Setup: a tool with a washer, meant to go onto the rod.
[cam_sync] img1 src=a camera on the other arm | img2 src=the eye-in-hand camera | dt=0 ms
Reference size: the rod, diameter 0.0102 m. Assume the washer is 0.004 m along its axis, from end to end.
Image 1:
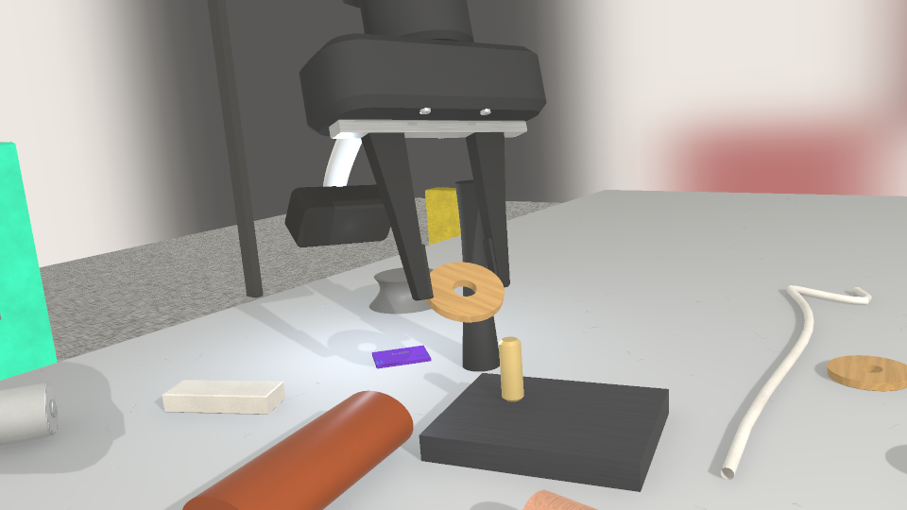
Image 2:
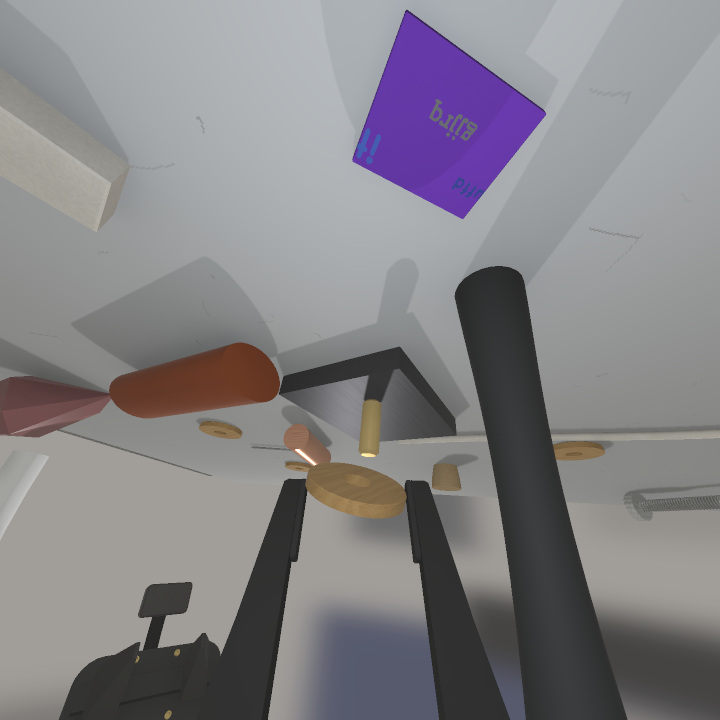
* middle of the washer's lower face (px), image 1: (463, 294)
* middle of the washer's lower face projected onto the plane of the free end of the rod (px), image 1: (466, 328)
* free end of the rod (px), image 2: (368, 455)
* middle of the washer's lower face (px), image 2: (357, 480)
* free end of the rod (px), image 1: (509, 339)
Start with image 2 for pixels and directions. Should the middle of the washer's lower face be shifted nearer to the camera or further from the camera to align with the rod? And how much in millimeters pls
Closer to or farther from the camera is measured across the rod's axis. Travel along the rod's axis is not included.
further, 28 mm
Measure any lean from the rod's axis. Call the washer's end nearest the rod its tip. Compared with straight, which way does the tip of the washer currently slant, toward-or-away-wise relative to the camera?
Toward the camera
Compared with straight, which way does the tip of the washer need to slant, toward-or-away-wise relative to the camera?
Away from the camera
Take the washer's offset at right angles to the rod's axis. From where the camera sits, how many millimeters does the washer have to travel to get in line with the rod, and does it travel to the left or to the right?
4 mm, to the right
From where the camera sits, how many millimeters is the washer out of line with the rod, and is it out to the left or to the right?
4 mm, to the left
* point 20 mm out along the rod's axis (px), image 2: (365, 499)
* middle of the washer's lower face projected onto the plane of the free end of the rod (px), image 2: (361, 436)
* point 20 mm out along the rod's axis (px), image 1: (507, 296)
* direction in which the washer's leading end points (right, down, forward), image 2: [0.22, -0.98, 0.05]
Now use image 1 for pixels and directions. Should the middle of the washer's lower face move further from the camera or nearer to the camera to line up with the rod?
nearer
